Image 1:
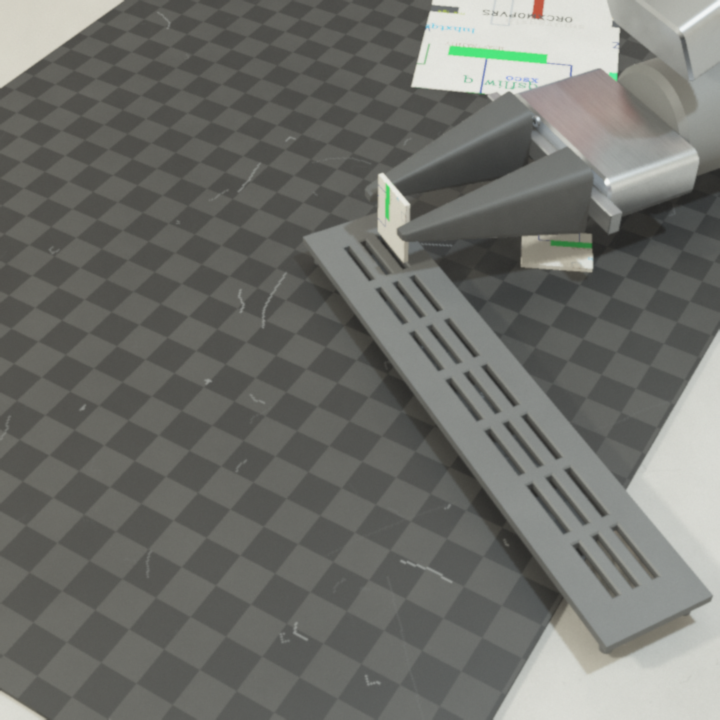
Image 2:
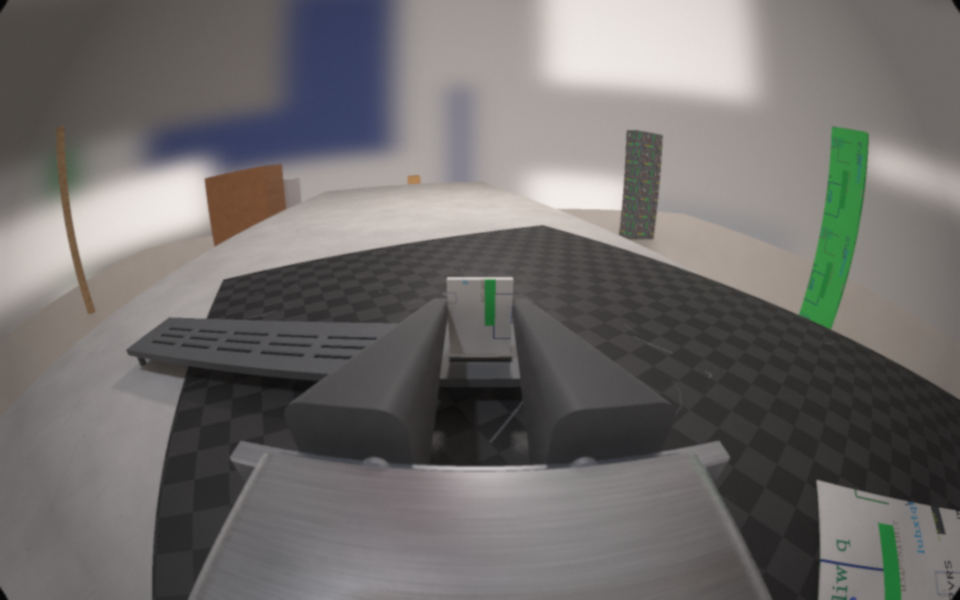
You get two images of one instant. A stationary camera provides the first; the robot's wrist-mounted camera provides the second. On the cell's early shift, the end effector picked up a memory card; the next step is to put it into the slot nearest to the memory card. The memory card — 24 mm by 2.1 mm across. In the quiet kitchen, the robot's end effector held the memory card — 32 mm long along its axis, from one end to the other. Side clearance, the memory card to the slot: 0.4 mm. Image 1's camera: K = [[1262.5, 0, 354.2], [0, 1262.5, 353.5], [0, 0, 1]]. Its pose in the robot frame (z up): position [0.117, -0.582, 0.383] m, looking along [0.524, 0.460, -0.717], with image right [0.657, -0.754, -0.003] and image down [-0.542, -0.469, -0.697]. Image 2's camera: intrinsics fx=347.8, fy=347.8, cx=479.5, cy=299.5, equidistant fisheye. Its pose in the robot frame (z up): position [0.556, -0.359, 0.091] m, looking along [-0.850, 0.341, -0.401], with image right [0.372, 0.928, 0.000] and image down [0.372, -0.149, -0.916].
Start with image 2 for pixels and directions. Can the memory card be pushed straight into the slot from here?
Yes. It's lined up and straight, so slide it straight in.
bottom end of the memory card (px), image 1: (392, 246)
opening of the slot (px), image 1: (392, 250)
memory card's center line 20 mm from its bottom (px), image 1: (393, 211)
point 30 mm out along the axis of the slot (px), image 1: (393, 197)
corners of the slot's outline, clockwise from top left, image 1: (376, 235), (382, 233), (409, 266), (403, 268)
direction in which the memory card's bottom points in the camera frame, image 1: [0.00, 0.70, 0.72]
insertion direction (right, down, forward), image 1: [0.00, 0.70, 0.72]
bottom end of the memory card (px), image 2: (479, 353)
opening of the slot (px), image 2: (480, 359)
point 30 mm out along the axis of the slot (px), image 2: (480, 290)
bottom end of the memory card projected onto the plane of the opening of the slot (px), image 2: (479, 359)
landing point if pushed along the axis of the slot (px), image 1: (392, 251)
